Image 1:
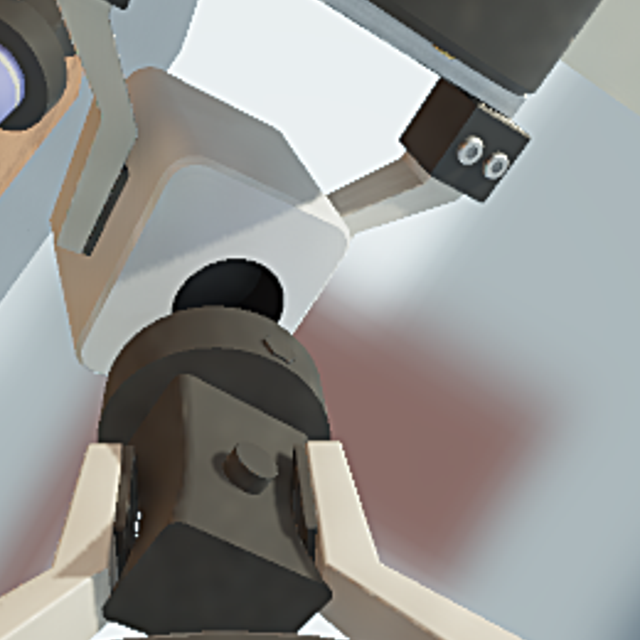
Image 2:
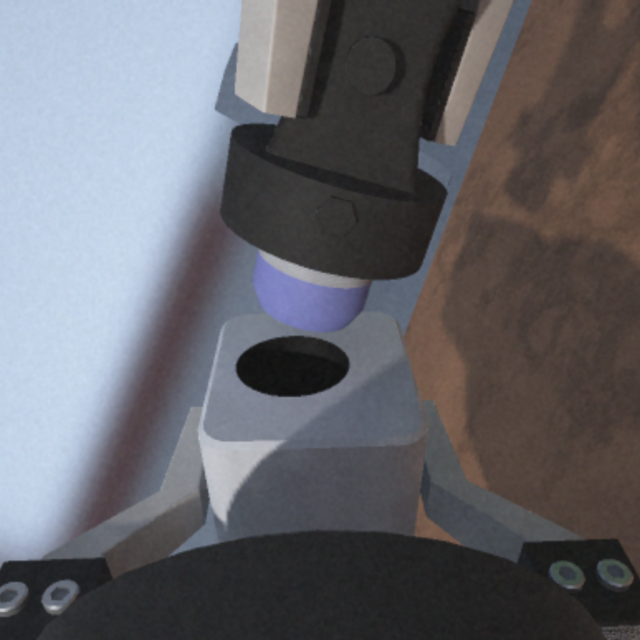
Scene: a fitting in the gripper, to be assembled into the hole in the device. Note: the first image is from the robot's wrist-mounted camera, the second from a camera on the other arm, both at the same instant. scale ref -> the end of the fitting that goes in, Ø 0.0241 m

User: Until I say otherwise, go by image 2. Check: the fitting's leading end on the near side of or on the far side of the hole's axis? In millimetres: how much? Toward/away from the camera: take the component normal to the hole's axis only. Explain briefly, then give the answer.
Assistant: Image 2: tip at (305, 307), hole at (292, 364)
Image 1: tip at (213, 358), hole at (228, 310)
Let g be the gap along the axis, d the offset away from image 2's camera, and s the offset to the right in image 2
s ≈ 3.2 mm
In image 2 it looks 11.9 mm out along the axis: 0.85 g + 0.53 d - 0.01 s = 11.9
In image 1 it looks -6.6 mm across the axis (right is positive): -0.75 d - 0.66 s = -6.6
Solving: g = 10.3 mm, d = 6.0 mm
Final answer: 6.0 mm to the far side
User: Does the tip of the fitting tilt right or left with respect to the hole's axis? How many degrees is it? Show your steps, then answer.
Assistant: Tip at (305, 307)
50 mm back along its center line: (372, 39)
If it were straight, that would be at (295, 28)
The difference has a component of 76.8 px right
At about 6.09 px/mm, that's 76.8 / 6.09 = 12.6 mm
Its rear end leans asin(12.6 / 50) = 15° that way, so its tip points left
Final answer: 15 degrees left
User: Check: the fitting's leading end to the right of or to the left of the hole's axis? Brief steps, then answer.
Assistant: Tip at (305, 307), hole at (292, 364)
Gap along the axis ≈ 10.3 mm
Pushed straight in, it lands at (306, 349)
Its miss has a component of 14.3 px right
Scale that way ≈ 4.52 px/mm
Offset = 14.3 / 4.52 = 3.2 mm
Final answer: Right
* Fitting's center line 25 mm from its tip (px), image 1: (214, 429)
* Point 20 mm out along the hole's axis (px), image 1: (253, 368)
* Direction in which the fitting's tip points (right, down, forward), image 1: [-0.04, -0.61, 0.79]
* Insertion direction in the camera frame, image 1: [-0.26, -0.68, 0.68]
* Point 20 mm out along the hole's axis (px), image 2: (288, 277)
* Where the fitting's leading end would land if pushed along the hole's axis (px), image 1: (202, 329)
